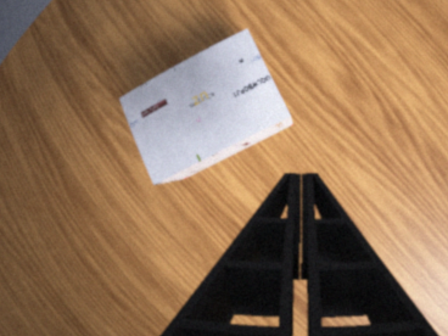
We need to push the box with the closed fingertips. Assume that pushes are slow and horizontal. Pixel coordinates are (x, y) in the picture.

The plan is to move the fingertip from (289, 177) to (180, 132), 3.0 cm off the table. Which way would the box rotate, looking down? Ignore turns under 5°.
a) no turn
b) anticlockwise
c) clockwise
c
